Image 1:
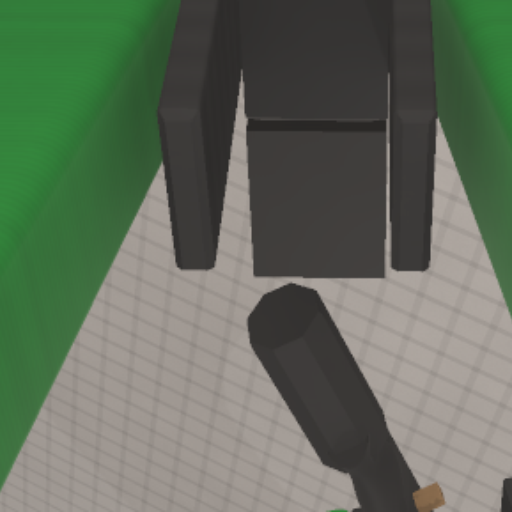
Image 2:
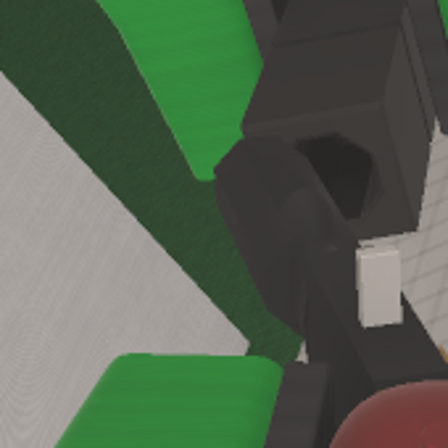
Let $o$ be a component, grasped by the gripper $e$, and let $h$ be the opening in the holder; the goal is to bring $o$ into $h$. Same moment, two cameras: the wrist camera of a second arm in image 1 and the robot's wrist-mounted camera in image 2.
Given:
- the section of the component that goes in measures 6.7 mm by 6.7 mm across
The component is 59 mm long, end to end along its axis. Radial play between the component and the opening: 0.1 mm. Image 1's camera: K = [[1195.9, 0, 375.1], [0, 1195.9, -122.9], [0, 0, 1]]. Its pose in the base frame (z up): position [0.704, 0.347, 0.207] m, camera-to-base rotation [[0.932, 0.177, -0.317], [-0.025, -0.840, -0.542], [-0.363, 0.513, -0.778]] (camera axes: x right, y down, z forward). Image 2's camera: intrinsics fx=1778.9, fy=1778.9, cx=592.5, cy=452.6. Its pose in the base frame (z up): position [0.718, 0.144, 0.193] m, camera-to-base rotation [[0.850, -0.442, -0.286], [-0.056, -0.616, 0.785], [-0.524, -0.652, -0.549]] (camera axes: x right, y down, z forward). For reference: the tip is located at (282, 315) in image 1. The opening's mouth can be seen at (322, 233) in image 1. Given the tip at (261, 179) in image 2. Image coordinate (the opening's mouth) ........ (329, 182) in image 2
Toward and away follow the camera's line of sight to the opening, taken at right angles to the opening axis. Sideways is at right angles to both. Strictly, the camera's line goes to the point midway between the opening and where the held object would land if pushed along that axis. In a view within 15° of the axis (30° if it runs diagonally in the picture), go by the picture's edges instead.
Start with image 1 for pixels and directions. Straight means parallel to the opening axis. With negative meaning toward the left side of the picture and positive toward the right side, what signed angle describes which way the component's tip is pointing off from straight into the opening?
-20°
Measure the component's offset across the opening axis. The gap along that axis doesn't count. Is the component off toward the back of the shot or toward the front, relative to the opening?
Toward the front
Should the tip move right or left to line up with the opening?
right
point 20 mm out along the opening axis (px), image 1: (324, 388)
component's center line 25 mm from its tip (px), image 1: (378, 479)
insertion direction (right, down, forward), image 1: [0.01, -0.88, -0.47]
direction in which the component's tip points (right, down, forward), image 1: [-0.34, -0.81, -0.47]
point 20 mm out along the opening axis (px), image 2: (295, 310)
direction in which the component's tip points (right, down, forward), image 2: [-0.35, -0.50, 0.79]
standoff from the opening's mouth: 6.0 mm
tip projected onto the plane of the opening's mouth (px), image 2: (272, 145)
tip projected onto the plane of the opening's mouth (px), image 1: (280, 265)
